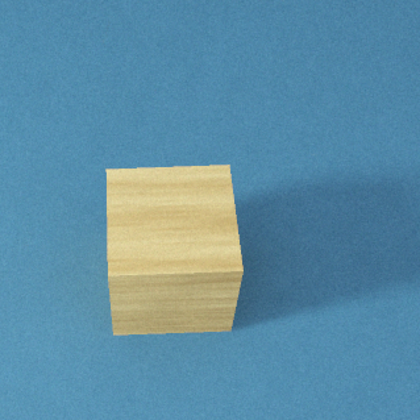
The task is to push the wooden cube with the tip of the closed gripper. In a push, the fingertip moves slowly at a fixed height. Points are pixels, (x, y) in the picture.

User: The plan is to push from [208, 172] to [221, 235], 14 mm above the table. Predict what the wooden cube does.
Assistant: It slides, and turns clockwise by about 35° (seen from above).
